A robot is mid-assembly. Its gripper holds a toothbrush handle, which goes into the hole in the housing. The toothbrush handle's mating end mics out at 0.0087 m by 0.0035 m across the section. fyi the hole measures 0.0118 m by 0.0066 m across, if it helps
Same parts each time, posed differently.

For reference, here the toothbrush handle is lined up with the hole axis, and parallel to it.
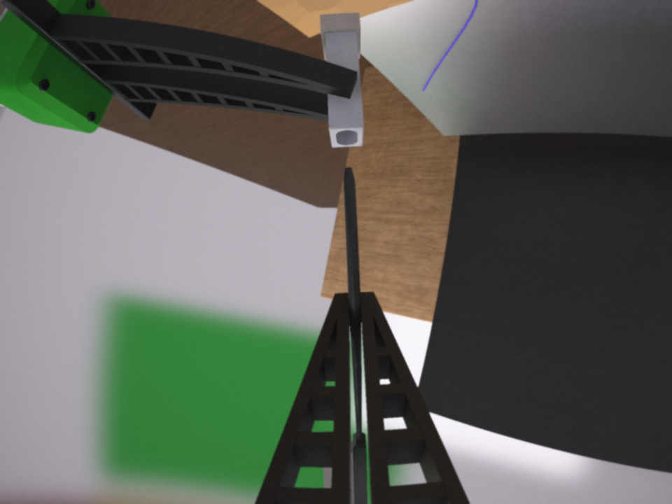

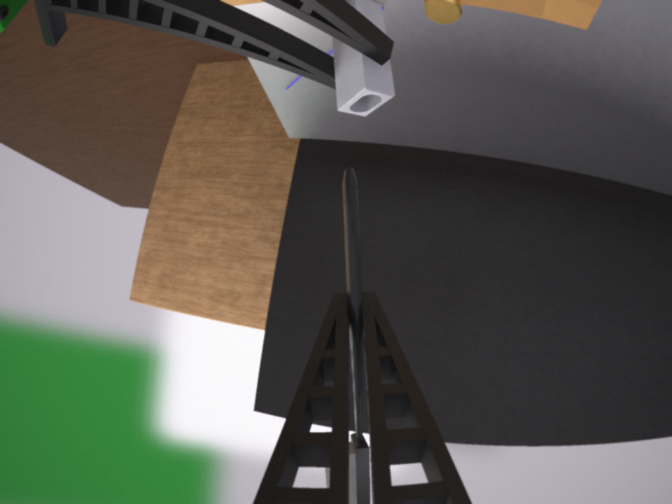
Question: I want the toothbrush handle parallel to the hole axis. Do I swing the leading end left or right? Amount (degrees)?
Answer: 1° left

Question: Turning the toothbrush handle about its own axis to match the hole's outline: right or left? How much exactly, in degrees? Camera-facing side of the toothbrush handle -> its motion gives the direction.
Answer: 22° right
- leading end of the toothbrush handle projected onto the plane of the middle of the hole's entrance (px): (345, 118)
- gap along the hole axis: 17.1 mm

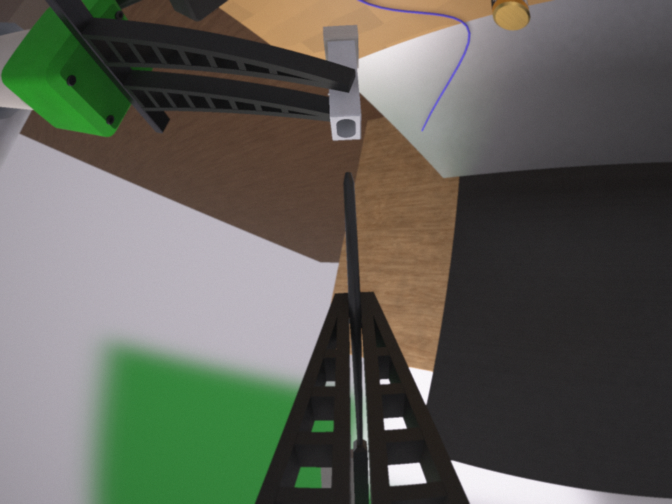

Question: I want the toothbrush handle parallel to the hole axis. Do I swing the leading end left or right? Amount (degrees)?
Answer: 0°

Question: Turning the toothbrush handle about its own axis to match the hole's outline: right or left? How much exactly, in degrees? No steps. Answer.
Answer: 0°
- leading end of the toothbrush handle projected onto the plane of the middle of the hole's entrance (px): (345, 127)
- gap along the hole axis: 18.2 mm
